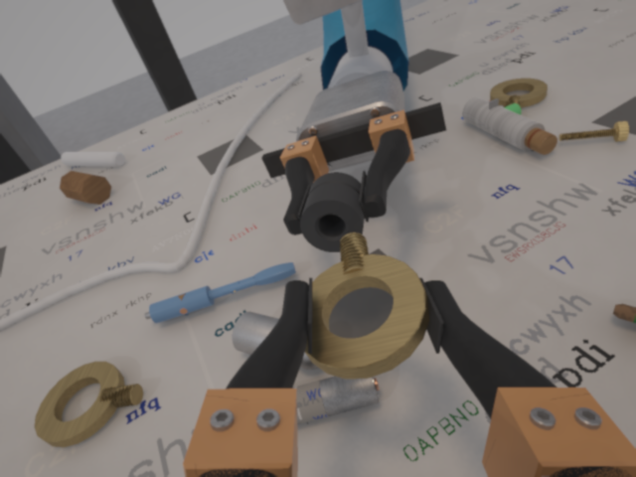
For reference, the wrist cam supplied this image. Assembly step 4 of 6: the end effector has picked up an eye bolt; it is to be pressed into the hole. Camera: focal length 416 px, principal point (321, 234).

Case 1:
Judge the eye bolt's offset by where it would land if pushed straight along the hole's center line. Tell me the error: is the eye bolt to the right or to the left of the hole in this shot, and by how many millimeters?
To the right, 8.9 millimeters
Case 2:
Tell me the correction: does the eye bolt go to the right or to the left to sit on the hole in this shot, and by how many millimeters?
To the left, 8.9 millimeters
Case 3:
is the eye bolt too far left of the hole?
no
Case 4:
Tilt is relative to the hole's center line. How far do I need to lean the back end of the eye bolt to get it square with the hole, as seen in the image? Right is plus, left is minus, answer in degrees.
-9°
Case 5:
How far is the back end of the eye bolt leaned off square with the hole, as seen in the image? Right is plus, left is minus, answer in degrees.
9°
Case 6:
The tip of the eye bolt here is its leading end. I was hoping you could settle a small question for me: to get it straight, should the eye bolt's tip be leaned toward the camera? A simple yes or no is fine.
No
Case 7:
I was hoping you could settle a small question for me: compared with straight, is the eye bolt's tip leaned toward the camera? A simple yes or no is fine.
Yes
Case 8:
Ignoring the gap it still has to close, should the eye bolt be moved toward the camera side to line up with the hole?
No
